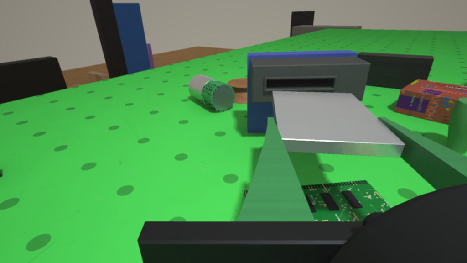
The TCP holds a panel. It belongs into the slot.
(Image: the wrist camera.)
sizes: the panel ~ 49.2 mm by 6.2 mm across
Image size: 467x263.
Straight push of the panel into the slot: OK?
Not yet. Swing the panel's tail end 4° to the right, pivoting on its leading end. Then push it straight in.
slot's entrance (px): (300, 84)
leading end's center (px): (310, 96)
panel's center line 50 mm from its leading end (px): (329, 130)
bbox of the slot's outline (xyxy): [266, 78, 335, 89]
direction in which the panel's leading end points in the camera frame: [0.10, -0.46, 0.88]
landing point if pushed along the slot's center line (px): (300, 84)
